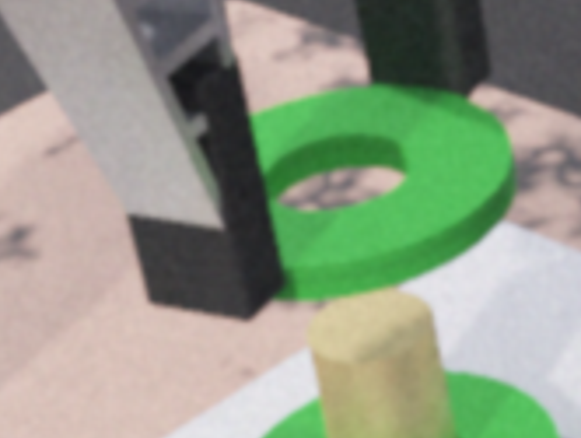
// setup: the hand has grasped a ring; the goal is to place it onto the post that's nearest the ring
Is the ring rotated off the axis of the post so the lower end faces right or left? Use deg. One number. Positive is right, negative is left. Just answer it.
0

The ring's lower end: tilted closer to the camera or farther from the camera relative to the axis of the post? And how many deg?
0°
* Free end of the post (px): (370, 324)
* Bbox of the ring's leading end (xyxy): [170, 119, 516, 302]
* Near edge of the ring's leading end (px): (362, 296)
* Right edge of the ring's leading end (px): (515, 171)
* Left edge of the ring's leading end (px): (170, 240)
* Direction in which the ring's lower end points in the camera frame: [0.12, 0.86, 0.49]
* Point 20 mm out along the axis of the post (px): (344, 193)
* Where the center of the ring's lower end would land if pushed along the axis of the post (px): (367, 322)
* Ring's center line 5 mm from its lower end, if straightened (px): (337, 171)
